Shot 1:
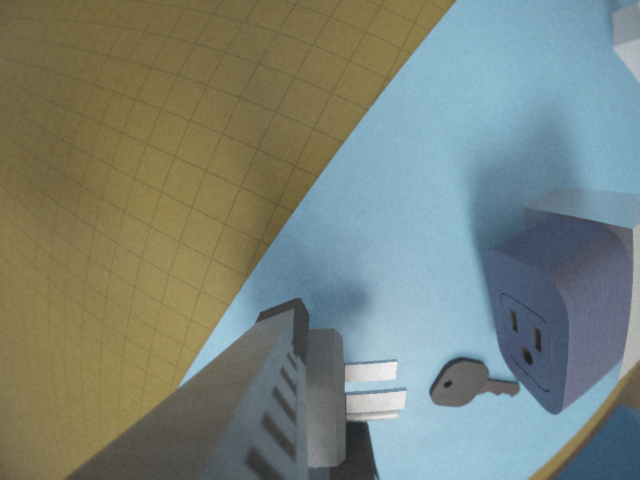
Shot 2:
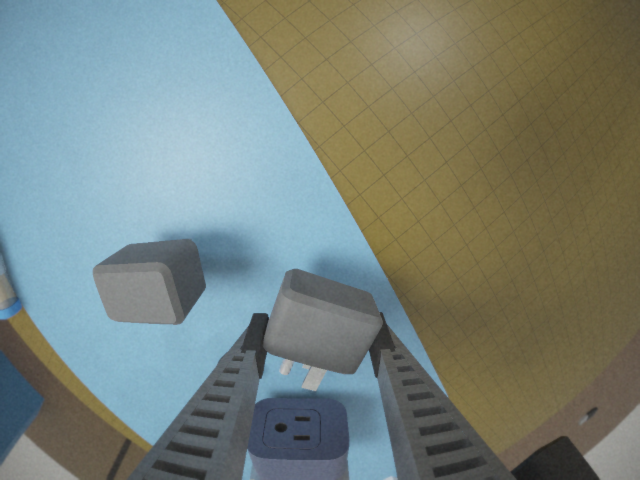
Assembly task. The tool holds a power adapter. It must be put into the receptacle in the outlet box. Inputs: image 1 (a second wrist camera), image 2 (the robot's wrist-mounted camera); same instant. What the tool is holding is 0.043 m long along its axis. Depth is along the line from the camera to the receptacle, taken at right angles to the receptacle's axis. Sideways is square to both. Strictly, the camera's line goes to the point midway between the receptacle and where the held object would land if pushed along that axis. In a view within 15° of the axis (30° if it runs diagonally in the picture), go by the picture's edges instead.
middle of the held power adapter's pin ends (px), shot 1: [399, 396]
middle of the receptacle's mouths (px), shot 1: [526, 342]
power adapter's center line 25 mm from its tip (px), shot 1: [309, 400]
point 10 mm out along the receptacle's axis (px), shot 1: [499, 358]
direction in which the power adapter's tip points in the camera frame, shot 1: [1.00, -0.04, -0.05]
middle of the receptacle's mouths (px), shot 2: [292, 427]
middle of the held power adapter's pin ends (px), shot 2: [297, 375]
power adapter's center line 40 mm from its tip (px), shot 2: [331, 299]
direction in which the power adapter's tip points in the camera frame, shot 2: [-0.35, 0.90, 0.26]
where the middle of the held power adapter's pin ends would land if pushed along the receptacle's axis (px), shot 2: [301, 428]
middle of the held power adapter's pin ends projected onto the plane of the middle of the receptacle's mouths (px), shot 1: [525, 331]
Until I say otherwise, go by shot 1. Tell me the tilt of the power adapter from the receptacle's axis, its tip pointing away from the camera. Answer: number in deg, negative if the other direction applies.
13.5
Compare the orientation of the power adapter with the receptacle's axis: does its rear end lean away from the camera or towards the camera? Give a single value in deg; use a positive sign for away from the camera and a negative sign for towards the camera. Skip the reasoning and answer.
-13.5
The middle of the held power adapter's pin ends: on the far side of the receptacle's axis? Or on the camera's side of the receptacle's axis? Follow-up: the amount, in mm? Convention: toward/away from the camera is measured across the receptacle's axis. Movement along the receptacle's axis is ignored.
camera's side, 4 mm
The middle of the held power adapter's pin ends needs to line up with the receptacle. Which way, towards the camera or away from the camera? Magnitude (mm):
away, 4 mm
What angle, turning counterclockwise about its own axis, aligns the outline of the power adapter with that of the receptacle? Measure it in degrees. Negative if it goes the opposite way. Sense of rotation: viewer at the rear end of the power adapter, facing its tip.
0.0
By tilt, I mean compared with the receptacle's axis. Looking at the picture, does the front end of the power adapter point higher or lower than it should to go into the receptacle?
lower
